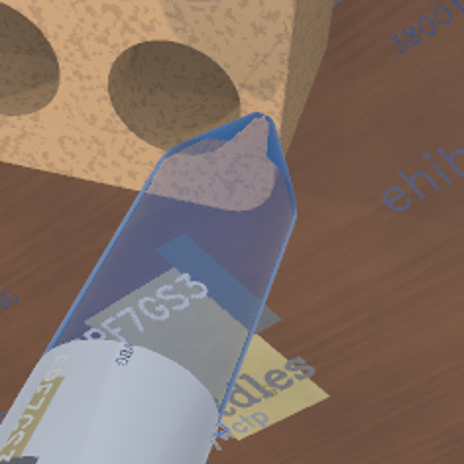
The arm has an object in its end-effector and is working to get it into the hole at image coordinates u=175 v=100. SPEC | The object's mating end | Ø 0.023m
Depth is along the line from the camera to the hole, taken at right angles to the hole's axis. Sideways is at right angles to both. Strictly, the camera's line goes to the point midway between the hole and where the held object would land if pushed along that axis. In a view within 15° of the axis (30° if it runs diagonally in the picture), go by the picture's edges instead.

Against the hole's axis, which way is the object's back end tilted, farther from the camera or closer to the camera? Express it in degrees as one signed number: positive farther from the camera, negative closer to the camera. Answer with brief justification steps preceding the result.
If it were straight, the object would be seen about 36° from end-on
It's seen about 38° from end-on
Its back end leans 38 - 36 = 2° farther from the camera, so its tip points closer to the camera
Final answer: 2
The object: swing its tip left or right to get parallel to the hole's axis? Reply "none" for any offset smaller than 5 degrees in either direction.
none
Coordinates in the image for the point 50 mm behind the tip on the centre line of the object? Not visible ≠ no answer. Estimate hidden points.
(161, 331)
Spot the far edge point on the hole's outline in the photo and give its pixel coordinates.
(153, 146)
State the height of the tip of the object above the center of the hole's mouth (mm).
6.3 mm
